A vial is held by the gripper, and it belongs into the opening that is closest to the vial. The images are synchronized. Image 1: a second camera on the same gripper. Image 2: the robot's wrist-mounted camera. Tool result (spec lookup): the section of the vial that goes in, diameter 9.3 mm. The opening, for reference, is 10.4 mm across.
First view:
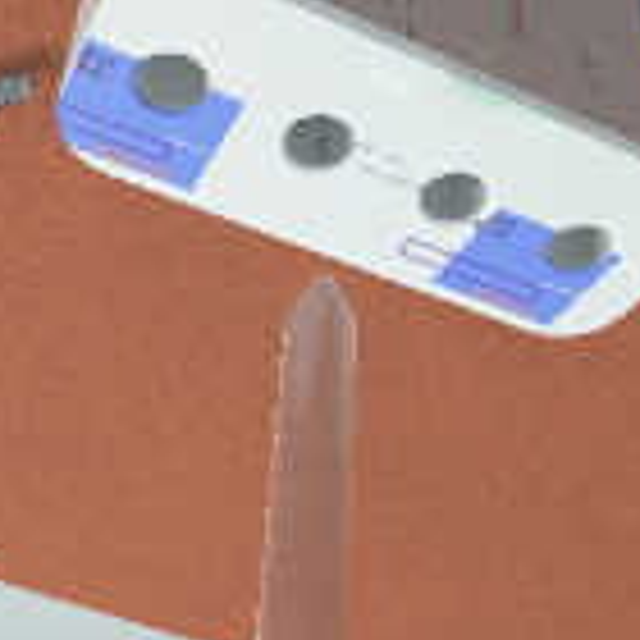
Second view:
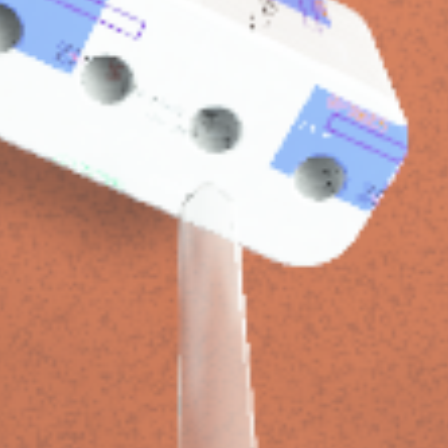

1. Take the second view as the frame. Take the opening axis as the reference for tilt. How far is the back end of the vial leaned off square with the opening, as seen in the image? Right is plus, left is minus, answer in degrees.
2°
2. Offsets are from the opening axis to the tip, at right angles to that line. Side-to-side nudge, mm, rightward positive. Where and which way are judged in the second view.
1 mm
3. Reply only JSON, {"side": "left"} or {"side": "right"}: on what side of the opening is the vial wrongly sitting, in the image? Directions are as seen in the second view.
{"side": "left"}
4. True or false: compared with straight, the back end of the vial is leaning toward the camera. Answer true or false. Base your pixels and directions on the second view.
false
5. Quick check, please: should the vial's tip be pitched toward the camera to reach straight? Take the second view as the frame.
No
